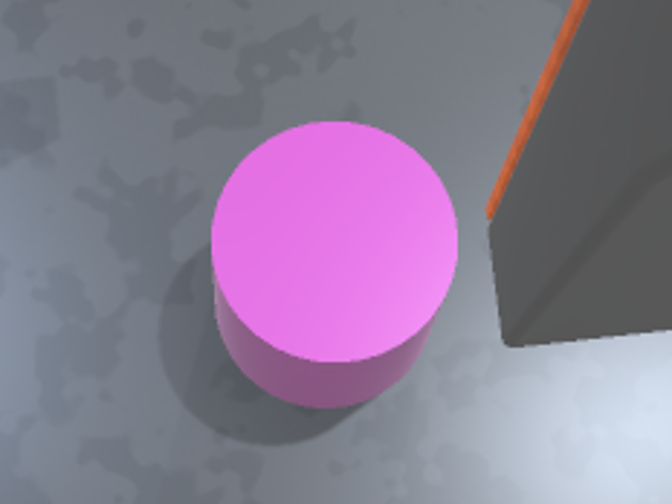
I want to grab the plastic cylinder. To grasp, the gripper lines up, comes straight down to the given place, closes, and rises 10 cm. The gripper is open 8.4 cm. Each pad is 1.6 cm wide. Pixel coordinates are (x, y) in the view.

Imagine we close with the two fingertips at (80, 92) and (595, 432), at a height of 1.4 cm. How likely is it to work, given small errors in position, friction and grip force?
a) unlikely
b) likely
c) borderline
b
